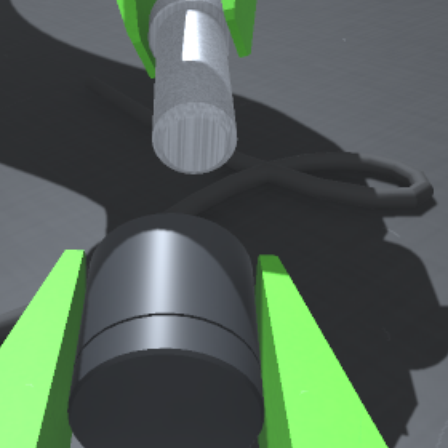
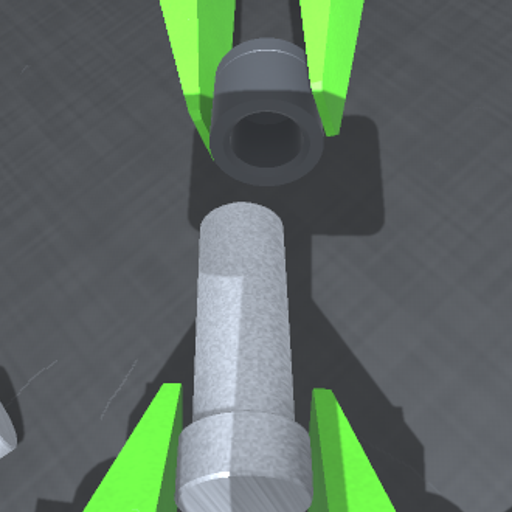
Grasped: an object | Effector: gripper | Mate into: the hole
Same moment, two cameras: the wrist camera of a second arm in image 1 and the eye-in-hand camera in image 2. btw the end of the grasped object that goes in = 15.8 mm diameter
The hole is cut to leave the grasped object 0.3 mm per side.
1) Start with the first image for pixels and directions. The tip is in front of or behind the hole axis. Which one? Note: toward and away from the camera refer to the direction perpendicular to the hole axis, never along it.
in front
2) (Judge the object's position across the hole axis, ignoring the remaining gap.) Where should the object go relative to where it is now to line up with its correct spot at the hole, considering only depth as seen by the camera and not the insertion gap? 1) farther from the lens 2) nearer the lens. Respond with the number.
1
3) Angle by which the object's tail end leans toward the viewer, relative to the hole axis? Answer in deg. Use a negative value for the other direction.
-3
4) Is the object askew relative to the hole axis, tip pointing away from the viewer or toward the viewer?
toward
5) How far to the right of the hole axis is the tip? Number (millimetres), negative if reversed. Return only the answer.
4
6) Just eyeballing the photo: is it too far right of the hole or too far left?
It's too far right.
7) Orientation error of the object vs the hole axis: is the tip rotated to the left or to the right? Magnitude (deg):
right, 1 deg
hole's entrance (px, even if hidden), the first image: [171, 275]
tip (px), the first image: [194, 145]
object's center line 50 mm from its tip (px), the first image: [190, 26]
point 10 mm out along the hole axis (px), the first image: [172, 229]
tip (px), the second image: [241, 222]
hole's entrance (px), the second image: [266, 144]
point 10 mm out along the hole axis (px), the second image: [266, 175]
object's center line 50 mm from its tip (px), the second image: [244, 482]
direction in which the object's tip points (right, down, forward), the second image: [-0.02, -0.71, 0.70]
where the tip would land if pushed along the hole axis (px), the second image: [245, 132]
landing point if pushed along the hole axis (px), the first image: [195, 254]
